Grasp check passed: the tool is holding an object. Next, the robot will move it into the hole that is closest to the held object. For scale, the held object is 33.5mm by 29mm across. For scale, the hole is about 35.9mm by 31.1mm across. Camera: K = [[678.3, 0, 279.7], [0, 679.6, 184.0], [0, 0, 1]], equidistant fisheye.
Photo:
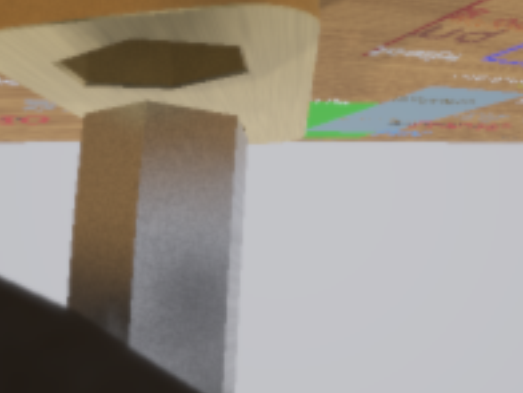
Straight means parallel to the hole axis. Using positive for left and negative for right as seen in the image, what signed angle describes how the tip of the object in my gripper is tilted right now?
-7°
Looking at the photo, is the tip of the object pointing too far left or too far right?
It's pointing too far right.
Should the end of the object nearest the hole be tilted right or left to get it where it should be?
left
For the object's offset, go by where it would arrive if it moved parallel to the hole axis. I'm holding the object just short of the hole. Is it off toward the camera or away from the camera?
It's off away from the camera.
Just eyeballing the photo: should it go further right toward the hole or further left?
It should go further left.
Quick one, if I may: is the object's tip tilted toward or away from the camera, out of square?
Away
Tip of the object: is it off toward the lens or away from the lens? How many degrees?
Away from the lens, 5°
